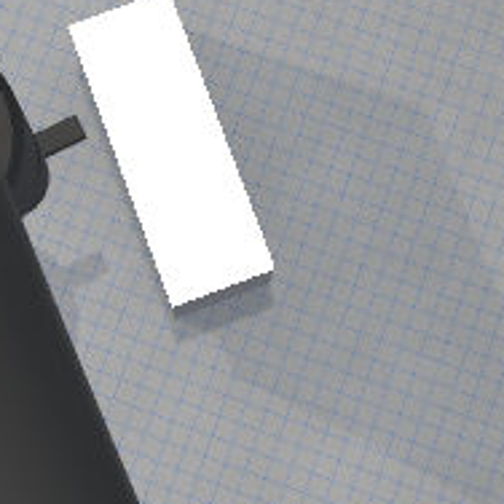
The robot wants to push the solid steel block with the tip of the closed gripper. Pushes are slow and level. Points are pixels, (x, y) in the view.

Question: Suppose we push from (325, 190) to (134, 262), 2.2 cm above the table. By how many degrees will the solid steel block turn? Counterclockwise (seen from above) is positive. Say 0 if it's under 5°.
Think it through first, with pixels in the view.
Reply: In the view, it goes mostly left.
The center of mass is at (171, 157).
The push's line passes below the center of mass.
Pushing left, below the center of mass, turns it clockwise.
Answer: -48
